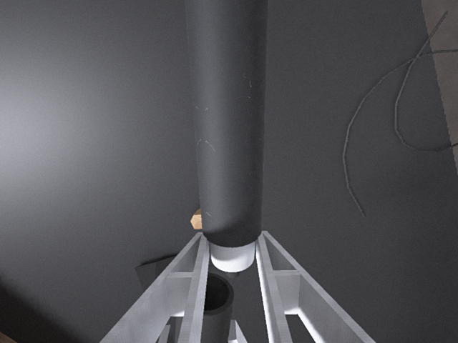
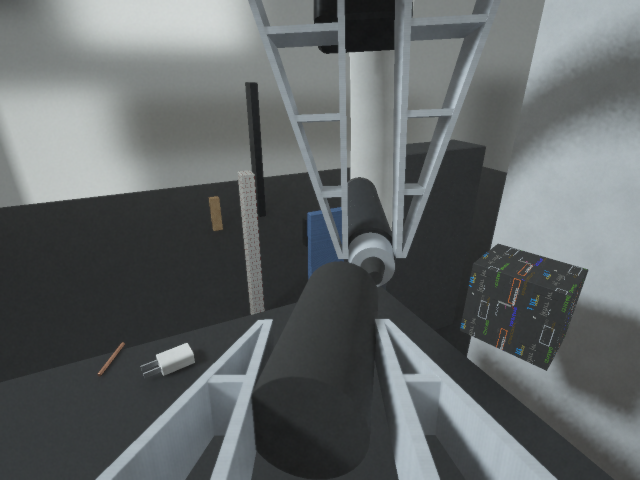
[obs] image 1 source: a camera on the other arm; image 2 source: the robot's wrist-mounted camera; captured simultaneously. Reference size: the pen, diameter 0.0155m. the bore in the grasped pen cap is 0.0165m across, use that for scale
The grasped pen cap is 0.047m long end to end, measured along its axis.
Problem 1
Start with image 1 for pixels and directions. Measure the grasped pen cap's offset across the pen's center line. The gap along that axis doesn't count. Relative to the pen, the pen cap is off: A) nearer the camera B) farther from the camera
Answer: B
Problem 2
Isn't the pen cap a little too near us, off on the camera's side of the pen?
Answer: No
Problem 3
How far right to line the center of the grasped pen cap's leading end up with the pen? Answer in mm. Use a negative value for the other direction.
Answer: 10
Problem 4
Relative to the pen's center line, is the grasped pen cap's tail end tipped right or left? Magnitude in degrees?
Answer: 8° left
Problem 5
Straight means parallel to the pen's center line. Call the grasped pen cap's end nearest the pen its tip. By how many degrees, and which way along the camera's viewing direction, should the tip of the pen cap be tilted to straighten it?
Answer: 4° toward the camera
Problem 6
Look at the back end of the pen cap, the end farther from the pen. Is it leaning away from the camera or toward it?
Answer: Toward it
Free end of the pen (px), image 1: [233, 272]
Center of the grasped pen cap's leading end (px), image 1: [206, 291]
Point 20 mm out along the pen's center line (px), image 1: [234, 314]
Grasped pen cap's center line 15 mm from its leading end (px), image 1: [203, 323]
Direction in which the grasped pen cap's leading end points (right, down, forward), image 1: [0.10, -0.94, -0.31]
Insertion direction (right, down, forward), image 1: [-0.02, -0.92, -0.38]
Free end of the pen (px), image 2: [374, 278]
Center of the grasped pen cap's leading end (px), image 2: [341, 294]
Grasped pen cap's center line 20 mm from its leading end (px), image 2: [330, 334]
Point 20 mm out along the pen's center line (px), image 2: [381, 317]
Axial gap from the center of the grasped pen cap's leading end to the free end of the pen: 9 mm
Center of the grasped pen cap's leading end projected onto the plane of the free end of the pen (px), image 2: [341, 279]
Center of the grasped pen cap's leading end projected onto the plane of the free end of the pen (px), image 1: [204, 272]
